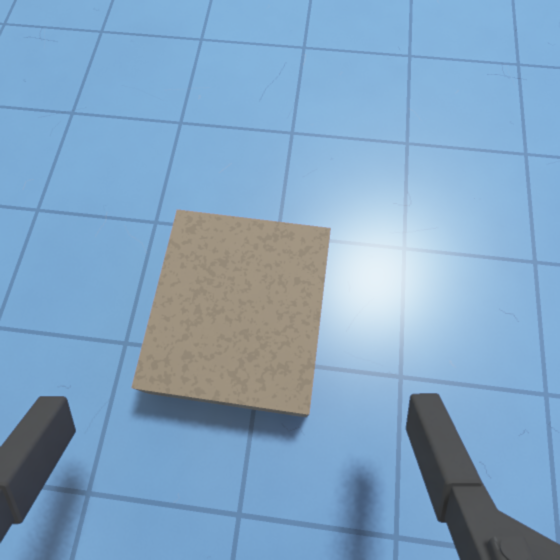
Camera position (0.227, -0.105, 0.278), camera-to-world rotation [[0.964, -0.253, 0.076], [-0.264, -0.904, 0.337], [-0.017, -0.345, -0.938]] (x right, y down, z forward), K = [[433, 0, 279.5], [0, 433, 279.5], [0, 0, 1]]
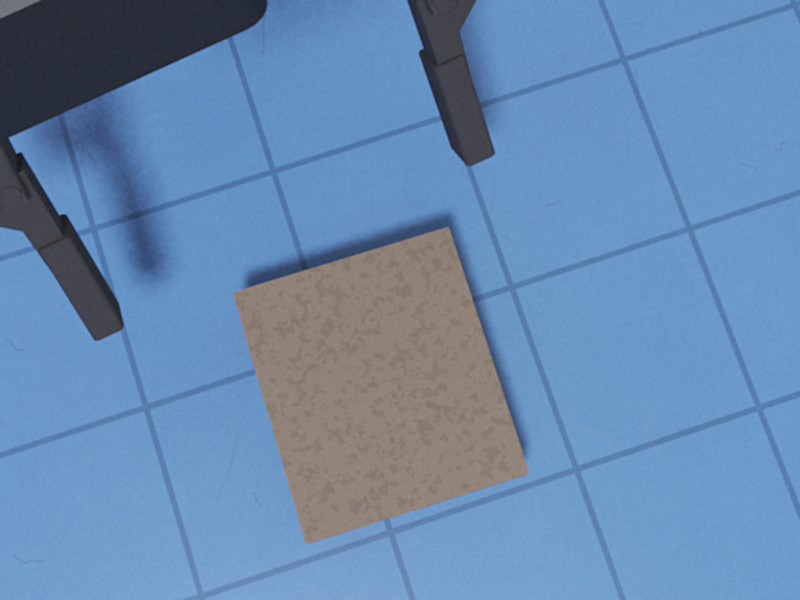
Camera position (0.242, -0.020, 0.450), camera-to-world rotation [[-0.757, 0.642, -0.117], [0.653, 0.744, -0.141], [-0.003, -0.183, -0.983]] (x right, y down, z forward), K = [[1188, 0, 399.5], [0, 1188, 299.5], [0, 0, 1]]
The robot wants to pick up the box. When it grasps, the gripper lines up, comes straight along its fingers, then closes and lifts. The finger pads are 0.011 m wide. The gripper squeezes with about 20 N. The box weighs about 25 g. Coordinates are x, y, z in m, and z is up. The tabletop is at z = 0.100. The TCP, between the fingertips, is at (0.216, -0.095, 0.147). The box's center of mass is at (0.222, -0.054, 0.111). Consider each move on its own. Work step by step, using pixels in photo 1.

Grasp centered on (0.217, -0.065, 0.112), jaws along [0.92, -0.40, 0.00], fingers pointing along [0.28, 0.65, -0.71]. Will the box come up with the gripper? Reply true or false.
Open fingertips: (113, 322) and (357, 357)
Their height above the table: 0.012 m
Way in: clear.
The fingers overlap it by 0.019 m from their tips.
Width at the pads: 0.063 m
Once gripped, the pads press on it head-on.
Weight: about 25 g
Center of mass: (240, 310)
The pads can hold that.
Answer: true

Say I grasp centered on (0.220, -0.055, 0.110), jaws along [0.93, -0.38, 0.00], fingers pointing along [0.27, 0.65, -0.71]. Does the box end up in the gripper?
Open fingertips: (119, 300) and (357, 327)
Their height above the table: 0.010 m
Way in: clear.
The fingers overlap it by 0.020 m from their tips.
Width at the pads: 0.063 m
Once gripped, the pads press on it head-on.
Weight: about 25 g
Center of mass: (240, 310)
The pads can hold that.
Answer: Yes

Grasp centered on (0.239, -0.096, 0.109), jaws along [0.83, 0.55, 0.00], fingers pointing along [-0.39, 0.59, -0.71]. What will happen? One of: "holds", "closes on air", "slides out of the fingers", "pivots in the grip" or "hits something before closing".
Open fingertips: (220, 514) and (387, 310)
Their height above the table: 0.009 m
Way in: clear.
The fingers overlap it by 0.008 m from their tips.
They meet a corner or a slope.
That's too steep for friction to hold.
Answer: slides out of the fingers

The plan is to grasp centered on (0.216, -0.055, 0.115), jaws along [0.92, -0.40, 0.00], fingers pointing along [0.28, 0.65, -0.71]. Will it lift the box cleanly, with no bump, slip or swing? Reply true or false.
Open fingertips: (105, 298) and (349, 332)
Their height above the table: 0.015 m
Way in: clear.
The fingers overlap it by 0.014 m from their tips.
Width at the pads: 0.063 m
Once gripped, the pads press on it head-on.
Weight: about 25 g
Center of mass: (240, 310)
The pads can hold that.
Answer: true

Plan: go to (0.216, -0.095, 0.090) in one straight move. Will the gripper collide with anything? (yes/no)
Path of the gripper's tip: (238, 412) to (253, 420)
Height above the table: 0.047 m to -0.010 m
After 0.043 m, a finger hits the table at (109, 434).
Answer: yes
